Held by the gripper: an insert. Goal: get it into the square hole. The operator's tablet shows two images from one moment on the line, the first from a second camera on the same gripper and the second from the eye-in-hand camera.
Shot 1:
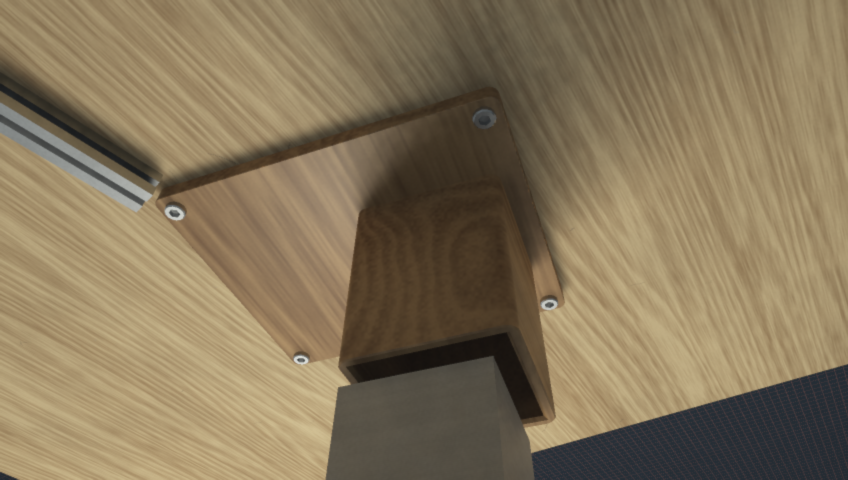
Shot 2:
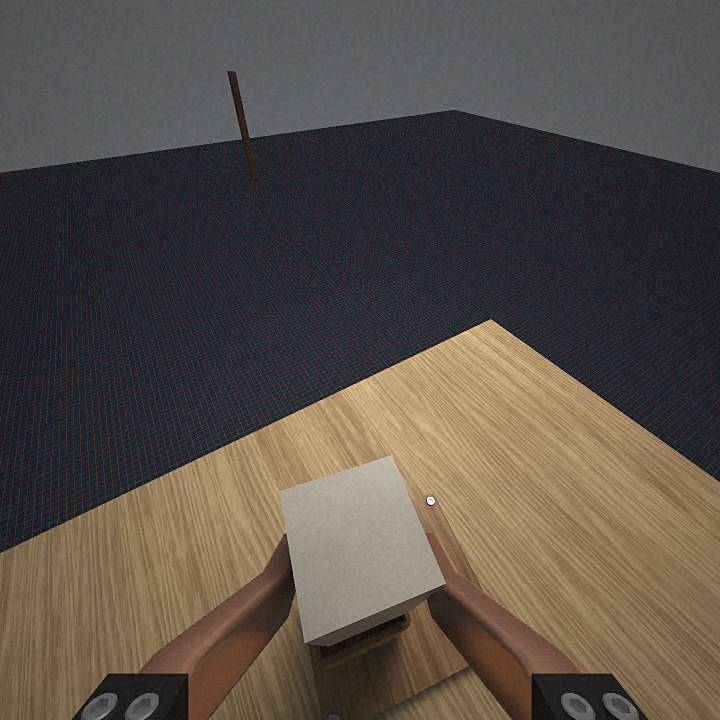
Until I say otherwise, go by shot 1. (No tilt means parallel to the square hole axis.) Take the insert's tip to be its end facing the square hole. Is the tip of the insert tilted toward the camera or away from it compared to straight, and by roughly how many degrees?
Away from the camera, 2°
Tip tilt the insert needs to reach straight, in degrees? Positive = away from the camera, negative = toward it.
-2°
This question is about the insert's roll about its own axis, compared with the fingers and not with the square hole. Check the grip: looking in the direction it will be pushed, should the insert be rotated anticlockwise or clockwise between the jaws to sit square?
It should be rotated clockwise between the jaws.
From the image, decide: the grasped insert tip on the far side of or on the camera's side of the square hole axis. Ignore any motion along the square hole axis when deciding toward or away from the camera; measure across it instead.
Far side
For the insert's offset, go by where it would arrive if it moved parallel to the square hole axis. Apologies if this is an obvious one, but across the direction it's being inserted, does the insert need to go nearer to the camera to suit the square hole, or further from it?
nearer
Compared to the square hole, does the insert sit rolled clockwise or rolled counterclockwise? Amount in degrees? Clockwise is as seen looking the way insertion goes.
1° clockwise
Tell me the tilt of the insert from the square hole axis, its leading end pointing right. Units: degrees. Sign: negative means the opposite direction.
0
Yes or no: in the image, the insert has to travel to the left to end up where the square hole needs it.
No
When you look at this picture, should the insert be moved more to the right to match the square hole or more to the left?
right
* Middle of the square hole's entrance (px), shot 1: (452,394)
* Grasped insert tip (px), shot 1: (438,415)
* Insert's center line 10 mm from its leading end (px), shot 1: (439,449)
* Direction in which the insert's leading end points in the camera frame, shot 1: [0.00, -0.67, 0.75]
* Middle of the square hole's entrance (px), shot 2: (350,588)
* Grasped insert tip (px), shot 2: (357,578)
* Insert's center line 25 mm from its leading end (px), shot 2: (357,569)
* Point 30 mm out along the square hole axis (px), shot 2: (348,576)
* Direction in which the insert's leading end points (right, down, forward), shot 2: [0.00, 0.67, 0.75]
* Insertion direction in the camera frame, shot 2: [0.00, 0.69, 0.72]
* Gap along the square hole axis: 4.0 mm
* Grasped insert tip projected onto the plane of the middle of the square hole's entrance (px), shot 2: (357,580)
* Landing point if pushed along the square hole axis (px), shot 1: (438,401)
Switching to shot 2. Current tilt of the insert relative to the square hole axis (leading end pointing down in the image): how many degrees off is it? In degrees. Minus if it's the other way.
-2
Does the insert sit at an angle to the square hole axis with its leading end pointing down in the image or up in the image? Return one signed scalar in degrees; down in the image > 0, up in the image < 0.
-2
